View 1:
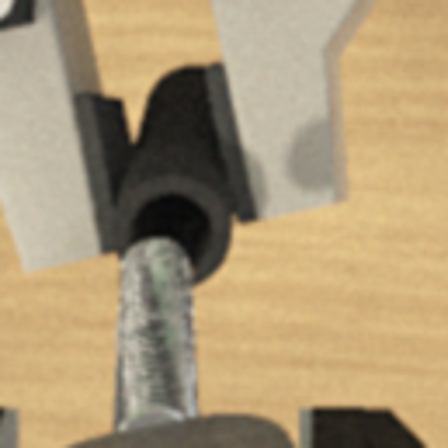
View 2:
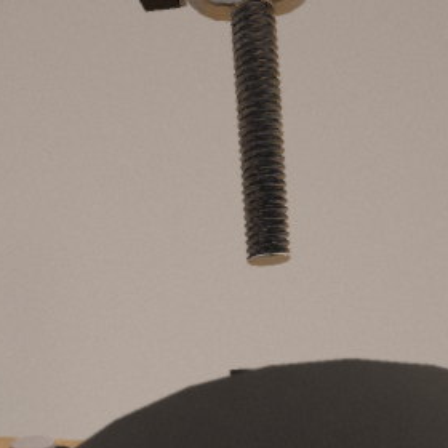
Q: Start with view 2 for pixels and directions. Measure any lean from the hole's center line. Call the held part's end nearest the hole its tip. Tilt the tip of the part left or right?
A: Left

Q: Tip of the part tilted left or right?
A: Right

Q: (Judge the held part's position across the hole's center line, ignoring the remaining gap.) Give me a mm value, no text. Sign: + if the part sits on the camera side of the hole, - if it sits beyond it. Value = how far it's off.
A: 1.8

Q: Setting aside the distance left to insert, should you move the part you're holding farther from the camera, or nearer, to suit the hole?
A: Farther

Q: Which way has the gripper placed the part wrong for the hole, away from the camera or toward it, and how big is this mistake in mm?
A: Toward the camera, 1.8 mm.
